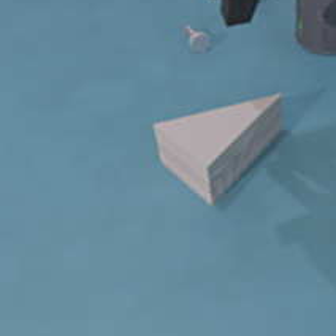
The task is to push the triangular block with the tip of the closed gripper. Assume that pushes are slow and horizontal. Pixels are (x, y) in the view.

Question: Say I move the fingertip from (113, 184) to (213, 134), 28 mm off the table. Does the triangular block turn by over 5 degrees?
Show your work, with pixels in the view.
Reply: In the view, it goes mostly right.
The center of mass is at (218, 145). Projected to the push's height, it's at (217, 132).
The push's line passes through the center of mass.
Pushing right, through the center of mass, slides it with almost no turn.
Answer: No
